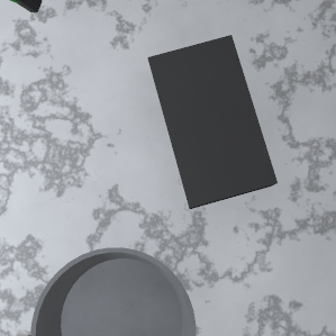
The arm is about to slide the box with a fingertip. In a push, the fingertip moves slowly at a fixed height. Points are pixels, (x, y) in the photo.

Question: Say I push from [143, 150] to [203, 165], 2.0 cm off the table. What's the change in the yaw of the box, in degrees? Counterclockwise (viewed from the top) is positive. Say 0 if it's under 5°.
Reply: 22
